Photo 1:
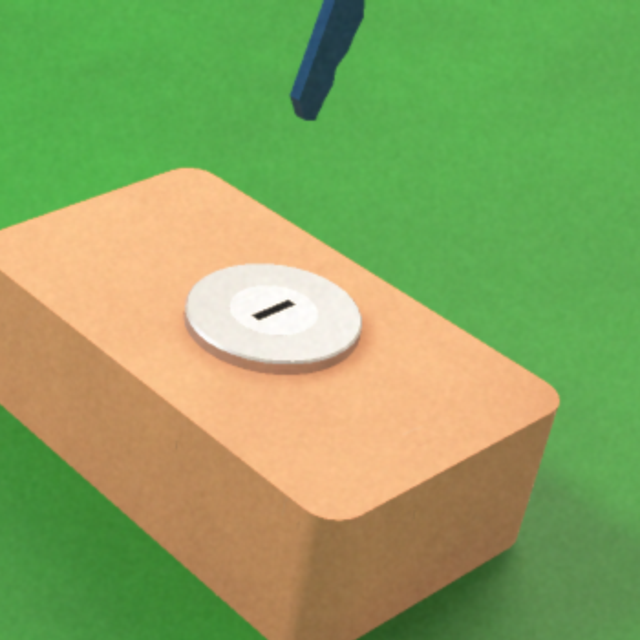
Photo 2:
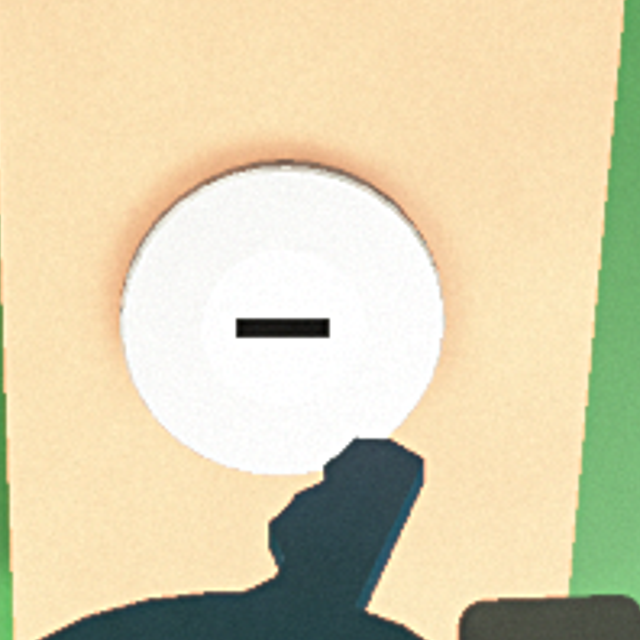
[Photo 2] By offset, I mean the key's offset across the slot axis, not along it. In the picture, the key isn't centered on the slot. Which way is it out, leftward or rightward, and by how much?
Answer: Rightward, 5 mm

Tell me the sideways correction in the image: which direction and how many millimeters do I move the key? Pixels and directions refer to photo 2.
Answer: Left, 5 mm

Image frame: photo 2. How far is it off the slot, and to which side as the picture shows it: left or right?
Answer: 5 mm to the right

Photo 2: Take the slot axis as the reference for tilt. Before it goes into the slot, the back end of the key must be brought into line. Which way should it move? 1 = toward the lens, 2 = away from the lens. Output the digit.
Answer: 2

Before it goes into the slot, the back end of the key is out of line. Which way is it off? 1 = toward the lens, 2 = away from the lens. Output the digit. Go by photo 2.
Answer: 1

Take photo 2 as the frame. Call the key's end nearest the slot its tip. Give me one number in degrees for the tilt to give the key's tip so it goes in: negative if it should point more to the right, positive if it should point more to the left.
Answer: +16°

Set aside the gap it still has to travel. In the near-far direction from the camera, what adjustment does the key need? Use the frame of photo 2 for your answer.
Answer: Move it farther from the camera.

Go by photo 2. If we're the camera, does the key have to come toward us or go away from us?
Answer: away from us

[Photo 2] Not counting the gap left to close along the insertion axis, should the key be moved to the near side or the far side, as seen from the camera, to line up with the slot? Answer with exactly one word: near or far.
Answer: far
